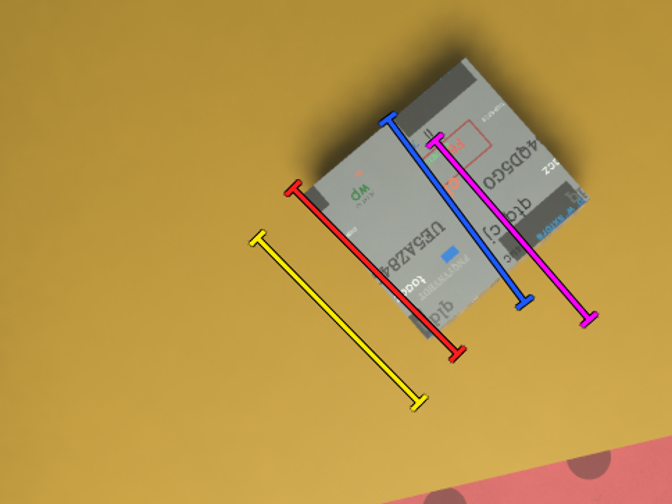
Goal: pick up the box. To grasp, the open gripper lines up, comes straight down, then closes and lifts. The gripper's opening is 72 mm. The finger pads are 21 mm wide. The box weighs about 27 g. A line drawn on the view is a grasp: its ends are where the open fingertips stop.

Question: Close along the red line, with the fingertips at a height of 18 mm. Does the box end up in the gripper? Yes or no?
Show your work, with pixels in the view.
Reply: Open fingertips: (293, 188) and (457, 354)
Way in: clear.
The fingers overlap it by 12 mm from their tips.
Width at the pads: 56 mm
Once gripped, the pads press on it head-on.
Weight: about 27 g
Center of mass: (447, 203), 29 mm horizontally from the middle of where it's gripped
The pads can hold that.
Answer: Yes
